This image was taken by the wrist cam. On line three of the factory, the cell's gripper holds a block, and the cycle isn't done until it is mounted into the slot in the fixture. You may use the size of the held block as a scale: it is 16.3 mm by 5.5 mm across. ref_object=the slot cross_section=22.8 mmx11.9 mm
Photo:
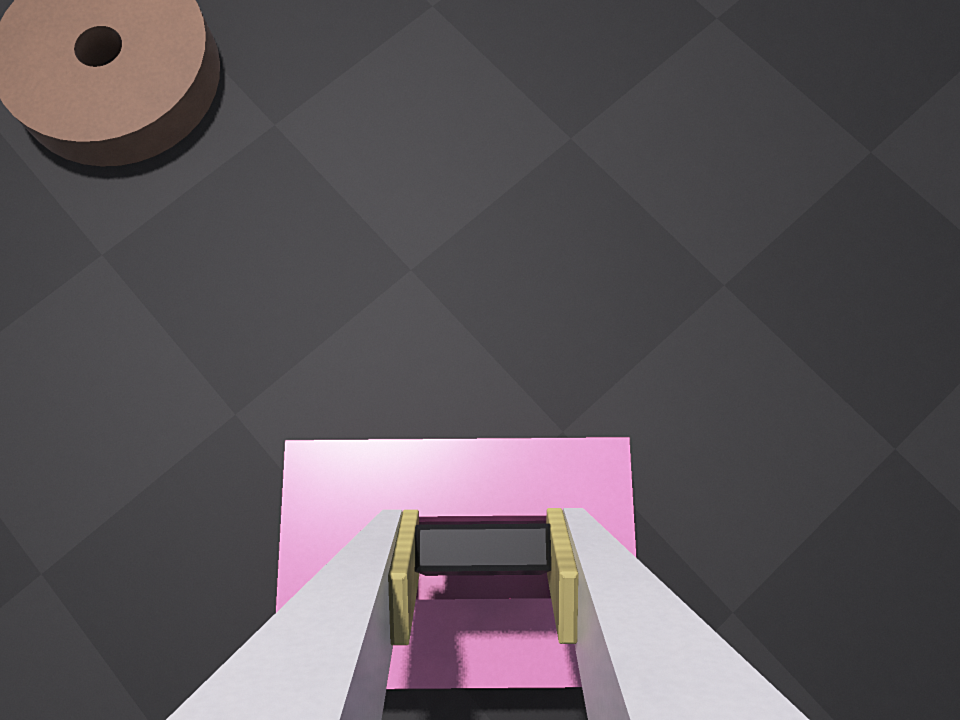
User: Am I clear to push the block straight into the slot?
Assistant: Yes. It's lined up and straight, so slide it straight in.
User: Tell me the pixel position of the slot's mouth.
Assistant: [483, 556]
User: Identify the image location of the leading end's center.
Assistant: [483, 555]
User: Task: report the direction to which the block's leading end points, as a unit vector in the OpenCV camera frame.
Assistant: [0.00, 0.27, 0.96]
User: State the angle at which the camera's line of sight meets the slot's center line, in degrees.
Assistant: 2.7 degrees
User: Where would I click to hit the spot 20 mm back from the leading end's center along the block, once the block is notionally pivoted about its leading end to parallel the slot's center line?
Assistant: [482, 547]
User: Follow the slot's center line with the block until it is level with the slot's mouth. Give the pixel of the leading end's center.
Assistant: [483, 556]
